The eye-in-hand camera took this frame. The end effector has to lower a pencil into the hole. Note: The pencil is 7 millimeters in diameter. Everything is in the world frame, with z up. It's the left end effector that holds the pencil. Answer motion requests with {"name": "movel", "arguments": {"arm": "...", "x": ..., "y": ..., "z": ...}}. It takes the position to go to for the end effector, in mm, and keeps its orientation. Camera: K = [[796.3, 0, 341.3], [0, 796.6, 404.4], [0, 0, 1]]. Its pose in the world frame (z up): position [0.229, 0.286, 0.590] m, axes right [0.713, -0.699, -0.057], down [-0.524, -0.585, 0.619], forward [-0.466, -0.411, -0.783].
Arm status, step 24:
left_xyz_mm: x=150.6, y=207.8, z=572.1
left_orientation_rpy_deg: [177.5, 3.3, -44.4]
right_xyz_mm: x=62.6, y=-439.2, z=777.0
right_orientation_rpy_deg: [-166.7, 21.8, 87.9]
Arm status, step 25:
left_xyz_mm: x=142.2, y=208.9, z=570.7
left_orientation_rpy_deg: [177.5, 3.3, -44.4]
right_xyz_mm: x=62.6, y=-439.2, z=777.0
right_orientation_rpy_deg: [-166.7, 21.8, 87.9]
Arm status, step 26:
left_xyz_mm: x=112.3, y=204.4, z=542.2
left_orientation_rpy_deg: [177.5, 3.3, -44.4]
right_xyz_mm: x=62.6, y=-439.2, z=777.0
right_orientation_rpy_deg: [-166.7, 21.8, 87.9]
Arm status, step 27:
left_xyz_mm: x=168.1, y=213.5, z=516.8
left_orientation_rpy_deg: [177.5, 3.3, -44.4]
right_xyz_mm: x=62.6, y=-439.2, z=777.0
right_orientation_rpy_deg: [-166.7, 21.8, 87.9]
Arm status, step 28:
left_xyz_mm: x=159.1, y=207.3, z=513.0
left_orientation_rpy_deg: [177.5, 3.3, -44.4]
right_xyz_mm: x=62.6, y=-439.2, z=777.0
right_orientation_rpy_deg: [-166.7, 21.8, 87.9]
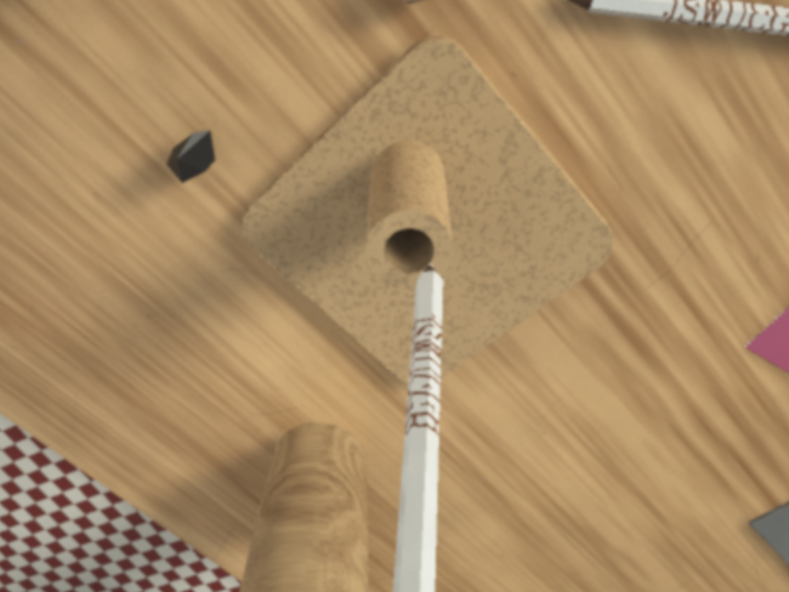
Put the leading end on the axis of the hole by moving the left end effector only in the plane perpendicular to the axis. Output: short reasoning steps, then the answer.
Now at x=159.1, y=207.3, z=513.0
Move by x=-3.0, y=5.4, z=0.0
x: 159.1 - 3.0 = 156.1
y: 207.3 + 5.4 = 212.7
z: 513.0 + 0.0 = 513.0
Answer: {"name": "movel", "arguments": {"arm": "left", "x": 156.1, "y": 212.7, "z": 513.0}}

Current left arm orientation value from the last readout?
[177.5, 3.3, -44.4]

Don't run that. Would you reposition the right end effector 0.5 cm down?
{"name": "movel", "arguments": {"arm": "right", "x": 62.6, "y": -439.2, "z": 772.0}}

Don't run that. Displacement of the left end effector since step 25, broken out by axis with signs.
x=16.9, y=-1.6, z=-57.7
